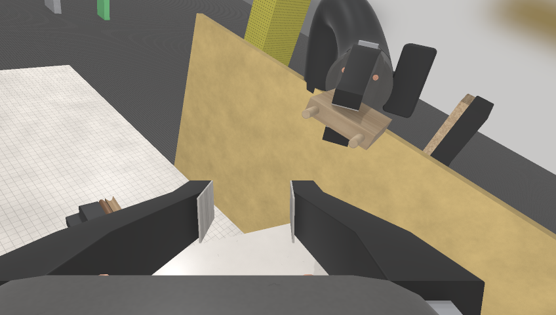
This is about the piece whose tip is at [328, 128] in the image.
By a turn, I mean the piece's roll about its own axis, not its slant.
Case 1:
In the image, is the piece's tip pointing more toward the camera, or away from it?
Toward
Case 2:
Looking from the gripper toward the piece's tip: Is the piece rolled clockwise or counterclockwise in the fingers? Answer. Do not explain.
Counterclockwise
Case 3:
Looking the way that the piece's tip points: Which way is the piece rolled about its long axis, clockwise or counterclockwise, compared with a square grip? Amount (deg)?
Counterclockwise, 12°
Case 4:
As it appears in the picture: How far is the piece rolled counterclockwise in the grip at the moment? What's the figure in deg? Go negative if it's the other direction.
-12
